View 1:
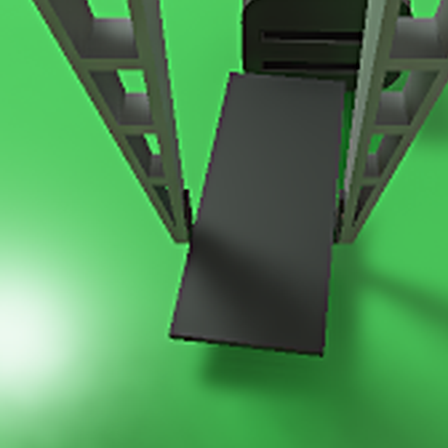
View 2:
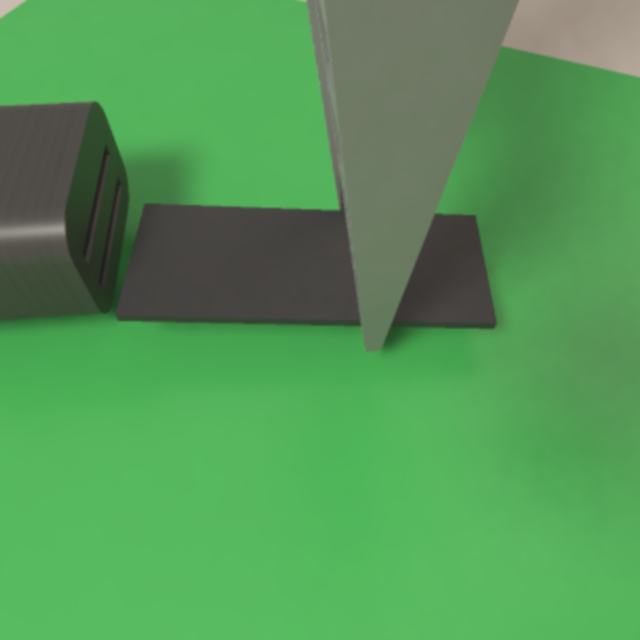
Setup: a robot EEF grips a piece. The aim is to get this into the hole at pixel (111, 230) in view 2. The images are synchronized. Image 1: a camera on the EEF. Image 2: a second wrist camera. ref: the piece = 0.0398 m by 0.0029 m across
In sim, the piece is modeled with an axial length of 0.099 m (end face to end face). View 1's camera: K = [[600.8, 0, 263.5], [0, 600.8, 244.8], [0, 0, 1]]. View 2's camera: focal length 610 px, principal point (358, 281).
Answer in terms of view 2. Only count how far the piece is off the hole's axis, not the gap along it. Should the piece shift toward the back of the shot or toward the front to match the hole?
Toward the back
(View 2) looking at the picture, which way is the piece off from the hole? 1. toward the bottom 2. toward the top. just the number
1
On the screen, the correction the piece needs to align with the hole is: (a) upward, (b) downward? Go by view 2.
(a) upward
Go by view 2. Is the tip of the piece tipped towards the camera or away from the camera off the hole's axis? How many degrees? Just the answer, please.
1 degree away
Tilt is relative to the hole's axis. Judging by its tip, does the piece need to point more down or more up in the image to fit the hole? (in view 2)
down
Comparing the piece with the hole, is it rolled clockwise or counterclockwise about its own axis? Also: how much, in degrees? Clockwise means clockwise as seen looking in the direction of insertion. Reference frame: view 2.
0 degrees
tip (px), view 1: (287, 79)
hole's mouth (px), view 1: (319, 67)
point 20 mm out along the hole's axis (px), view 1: (320, 106)
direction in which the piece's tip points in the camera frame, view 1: [0.13, -0.83, 0.54]
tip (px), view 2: (131, 258)
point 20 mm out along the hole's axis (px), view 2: (182, 225)
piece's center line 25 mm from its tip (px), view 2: (223, 260)
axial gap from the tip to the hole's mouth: 7 mm
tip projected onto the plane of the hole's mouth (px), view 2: (105, 260)
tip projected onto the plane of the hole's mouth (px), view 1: (287, 66)
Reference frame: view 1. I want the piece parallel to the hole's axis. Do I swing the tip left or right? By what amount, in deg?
5 degrees left
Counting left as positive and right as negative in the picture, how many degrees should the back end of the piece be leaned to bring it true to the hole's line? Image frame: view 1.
-5°
